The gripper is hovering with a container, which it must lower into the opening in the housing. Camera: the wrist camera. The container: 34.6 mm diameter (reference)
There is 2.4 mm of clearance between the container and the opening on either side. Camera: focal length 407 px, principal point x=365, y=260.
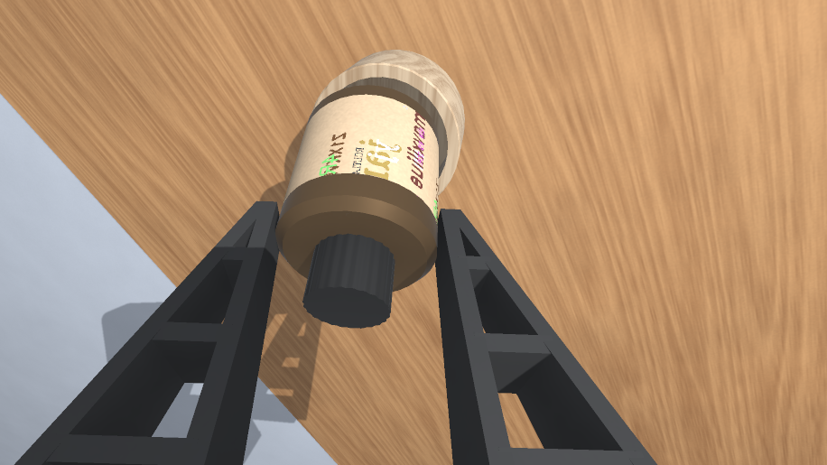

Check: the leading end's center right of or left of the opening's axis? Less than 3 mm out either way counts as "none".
none
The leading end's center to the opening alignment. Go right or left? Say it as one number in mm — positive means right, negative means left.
-1
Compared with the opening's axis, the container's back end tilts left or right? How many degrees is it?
Right, 7°
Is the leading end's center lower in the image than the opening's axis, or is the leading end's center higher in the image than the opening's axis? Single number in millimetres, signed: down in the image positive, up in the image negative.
-7
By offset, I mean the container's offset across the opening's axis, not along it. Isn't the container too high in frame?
Yes
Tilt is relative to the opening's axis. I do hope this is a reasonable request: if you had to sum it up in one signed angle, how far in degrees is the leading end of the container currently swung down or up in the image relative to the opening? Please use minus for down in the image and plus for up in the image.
+20°
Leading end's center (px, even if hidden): x=372, y=140
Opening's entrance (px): x=380, y=147
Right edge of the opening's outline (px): x=447, y=153
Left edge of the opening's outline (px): x=318, y=141
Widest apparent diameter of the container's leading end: 117 px
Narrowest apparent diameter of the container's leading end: 93 px
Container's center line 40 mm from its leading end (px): x=352, y=267
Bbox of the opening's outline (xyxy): [318, 77, 447, 206]
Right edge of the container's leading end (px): x=431, y=141
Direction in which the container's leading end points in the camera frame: [0.11, -0.82, 0.56]
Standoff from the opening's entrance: 13 mm
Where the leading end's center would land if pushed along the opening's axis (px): x=383, y=124
